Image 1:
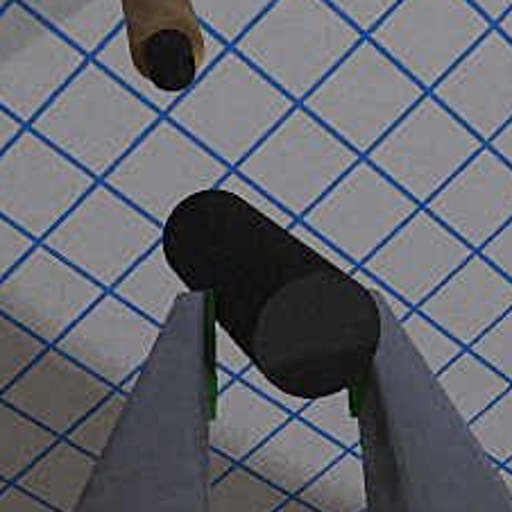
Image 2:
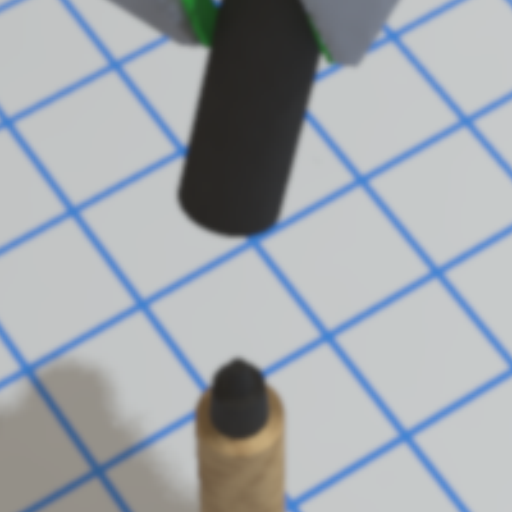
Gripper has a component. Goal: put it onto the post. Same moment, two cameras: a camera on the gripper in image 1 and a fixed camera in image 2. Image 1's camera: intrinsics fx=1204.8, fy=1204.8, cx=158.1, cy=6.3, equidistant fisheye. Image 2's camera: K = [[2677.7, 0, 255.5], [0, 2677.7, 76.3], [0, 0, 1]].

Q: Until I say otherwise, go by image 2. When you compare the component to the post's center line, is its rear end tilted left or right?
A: right
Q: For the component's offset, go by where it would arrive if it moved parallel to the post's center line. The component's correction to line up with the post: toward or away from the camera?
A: Away
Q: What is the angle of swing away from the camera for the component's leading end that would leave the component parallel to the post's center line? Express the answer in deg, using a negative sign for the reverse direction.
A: +15
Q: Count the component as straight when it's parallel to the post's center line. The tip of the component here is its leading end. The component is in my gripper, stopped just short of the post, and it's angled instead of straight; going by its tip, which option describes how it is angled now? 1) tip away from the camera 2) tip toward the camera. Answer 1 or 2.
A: 2
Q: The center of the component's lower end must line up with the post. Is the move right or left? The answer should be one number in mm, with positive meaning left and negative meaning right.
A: -0.6
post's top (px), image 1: [176, 84]
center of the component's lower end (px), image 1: [211, 237]
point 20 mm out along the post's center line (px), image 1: [189, 136]
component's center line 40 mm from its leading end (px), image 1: [300, 319]
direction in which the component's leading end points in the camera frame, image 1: [-0.21, -0.05, 0.98]
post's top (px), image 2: [238, 365]
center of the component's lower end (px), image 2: [228, 203]
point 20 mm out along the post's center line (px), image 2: [235, 295]
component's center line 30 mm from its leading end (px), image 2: [270, 28]
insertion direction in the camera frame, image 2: [0.01, 0.58, 0.81]
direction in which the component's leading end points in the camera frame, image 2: [-0.18, 0.77, 0.61]
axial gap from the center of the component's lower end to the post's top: 47.5 mm
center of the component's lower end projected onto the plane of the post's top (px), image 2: [234, 378]
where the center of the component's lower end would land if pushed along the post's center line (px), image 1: [176, 96]
